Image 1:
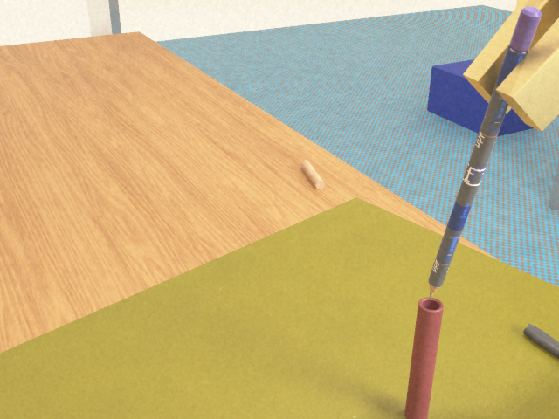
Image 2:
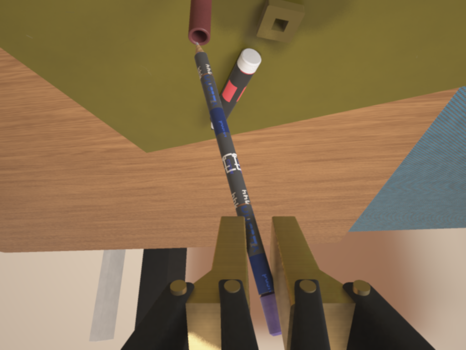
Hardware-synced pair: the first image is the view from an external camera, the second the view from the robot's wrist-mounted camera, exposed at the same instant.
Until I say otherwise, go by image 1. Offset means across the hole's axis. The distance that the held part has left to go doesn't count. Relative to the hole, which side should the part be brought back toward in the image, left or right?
Right

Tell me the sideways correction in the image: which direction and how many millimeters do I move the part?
Right, 0.8 mm

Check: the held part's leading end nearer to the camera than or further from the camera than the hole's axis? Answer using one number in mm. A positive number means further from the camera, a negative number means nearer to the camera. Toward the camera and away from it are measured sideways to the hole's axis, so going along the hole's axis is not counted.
0.9

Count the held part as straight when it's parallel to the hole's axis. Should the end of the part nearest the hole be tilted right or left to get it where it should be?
right

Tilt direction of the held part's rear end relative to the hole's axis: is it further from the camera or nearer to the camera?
Nearer

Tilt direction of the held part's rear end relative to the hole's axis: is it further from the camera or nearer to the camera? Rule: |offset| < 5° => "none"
Nearer
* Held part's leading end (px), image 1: (430, 296)
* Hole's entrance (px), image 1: (431, 303)
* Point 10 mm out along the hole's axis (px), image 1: (433, 287)
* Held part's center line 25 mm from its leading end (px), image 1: (442, 261)
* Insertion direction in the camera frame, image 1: [0.00, 0.89, 0.46]
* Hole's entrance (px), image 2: (199, 37)
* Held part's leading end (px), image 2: (196, 42)
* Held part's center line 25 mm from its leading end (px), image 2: (206, 77)
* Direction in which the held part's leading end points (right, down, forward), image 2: [-0.25, -0.89, 0.39]
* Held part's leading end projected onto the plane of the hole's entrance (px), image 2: (197, 37)
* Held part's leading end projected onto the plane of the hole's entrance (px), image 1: (429, 302)

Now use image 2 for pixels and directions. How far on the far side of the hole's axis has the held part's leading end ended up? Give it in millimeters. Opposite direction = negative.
0.3
